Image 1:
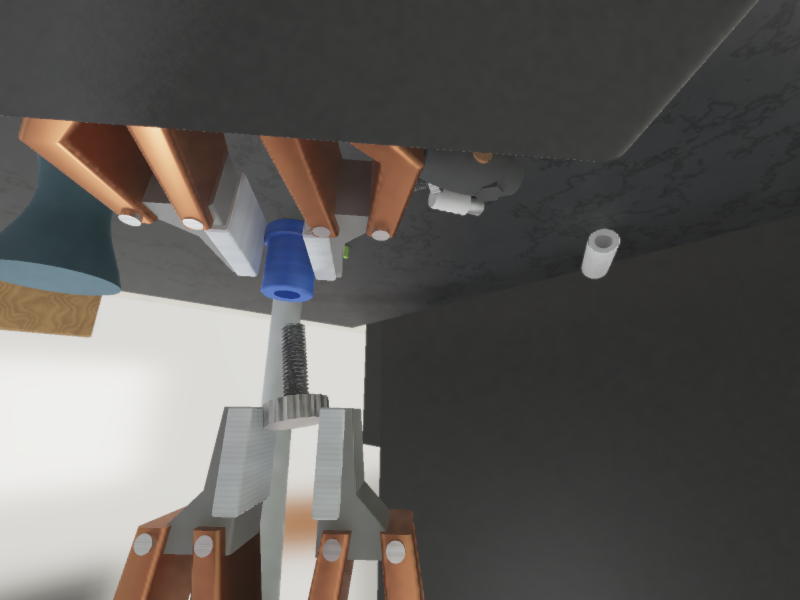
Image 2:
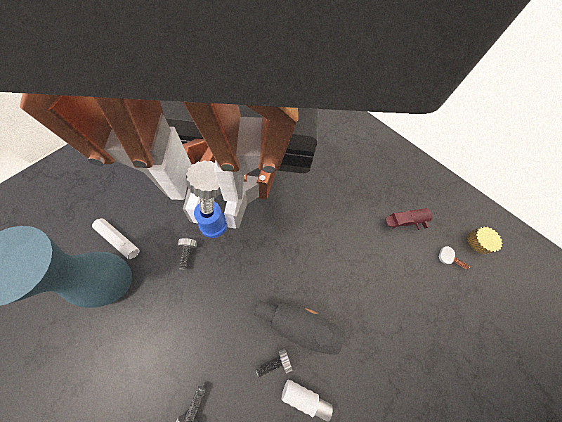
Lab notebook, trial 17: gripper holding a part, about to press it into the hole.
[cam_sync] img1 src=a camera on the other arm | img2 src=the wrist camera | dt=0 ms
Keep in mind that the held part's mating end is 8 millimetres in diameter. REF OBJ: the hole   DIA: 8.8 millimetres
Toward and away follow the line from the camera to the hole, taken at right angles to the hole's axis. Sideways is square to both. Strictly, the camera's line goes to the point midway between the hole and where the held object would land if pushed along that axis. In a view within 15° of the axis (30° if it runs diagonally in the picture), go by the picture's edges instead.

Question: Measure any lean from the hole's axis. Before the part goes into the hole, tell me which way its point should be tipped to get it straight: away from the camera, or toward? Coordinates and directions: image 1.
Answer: Toward
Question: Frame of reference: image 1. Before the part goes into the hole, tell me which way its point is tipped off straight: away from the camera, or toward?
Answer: Away
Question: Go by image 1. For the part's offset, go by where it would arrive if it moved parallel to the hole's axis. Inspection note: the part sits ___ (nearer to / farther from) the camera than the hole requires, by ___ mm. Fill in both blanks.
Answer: Farther from, 2 mm
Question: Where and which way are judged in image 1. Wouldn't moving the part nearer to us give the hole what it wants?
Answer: Yes
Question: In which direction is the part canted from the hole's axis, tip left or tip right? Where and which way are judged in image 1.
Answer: left
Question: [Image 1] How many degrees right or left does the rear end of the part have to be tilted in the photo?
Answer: 7° left.
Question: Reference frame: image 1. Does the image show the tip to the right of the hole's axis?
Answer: yes
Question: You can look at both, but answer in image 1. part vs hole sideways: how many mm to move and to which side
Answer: 3 mm, left
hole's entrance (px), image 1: x=287, y=294
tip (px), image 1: x=293, y=327
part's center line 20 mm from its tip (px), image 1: x=295, y=386
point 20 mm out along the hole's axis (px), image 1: x=280, y=353
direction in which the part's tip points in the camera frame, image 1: [-0.17, -0.88, 0.45]
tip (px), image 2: x=206, y=208
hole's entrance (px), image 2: x=207, y=211
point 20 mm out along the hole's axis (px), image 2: x=199, y=197
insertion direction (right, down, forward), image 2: [-0.06, 0.42, 0.91]
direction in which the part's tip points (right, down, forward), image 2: [-0.24, 0.52, 0.82]
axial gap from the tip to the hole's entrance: 11 mm
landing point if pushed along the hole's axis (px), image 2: x=210, y=215
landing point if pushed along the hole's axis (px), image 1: x=296, y=297
